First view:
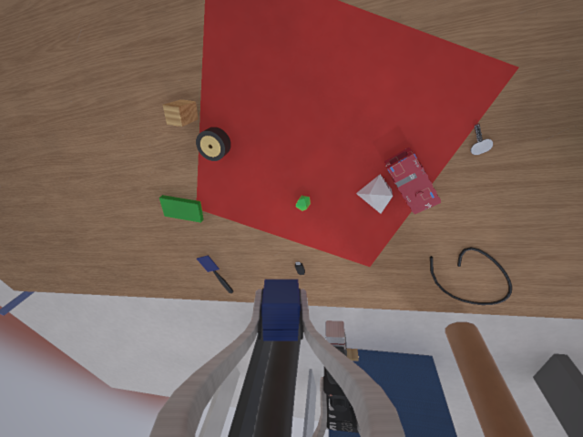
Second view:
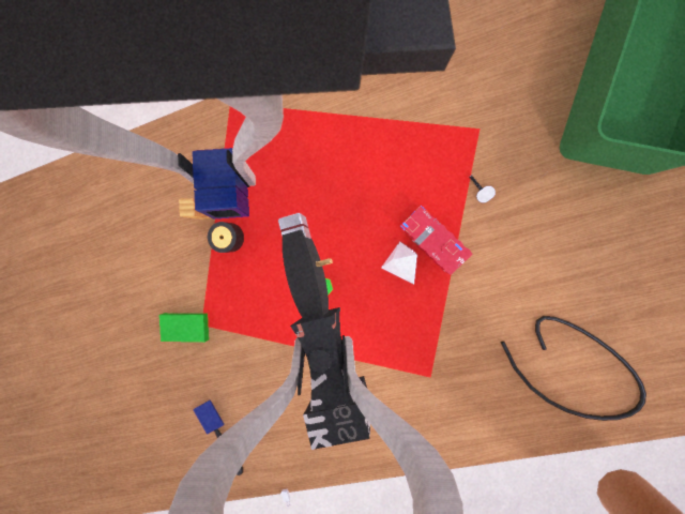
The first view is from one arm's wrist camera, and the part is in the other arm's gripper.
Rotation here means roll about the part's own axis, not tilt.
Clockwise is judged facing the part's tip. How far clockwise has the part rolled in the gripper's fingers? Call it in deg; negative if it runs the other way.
11
